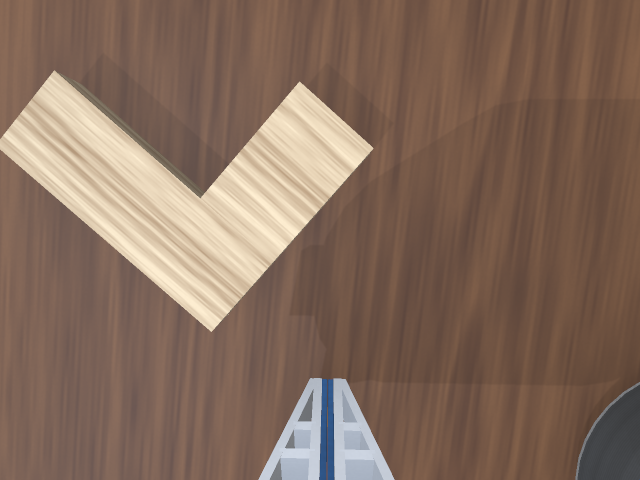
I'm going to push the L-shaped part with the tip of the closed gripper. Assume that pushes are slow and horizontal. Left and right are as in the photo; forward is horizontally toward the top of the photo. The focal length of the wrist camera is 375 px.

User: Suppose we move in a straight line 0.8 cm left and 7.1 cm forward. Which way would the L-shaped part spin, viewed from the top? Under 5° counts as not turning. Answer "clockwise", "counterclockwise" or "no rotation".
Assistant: counterclockwise

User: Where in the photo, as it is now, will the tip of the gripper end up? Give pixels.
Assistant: (300, 159)

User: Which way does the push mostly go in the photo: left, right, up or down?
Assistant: up
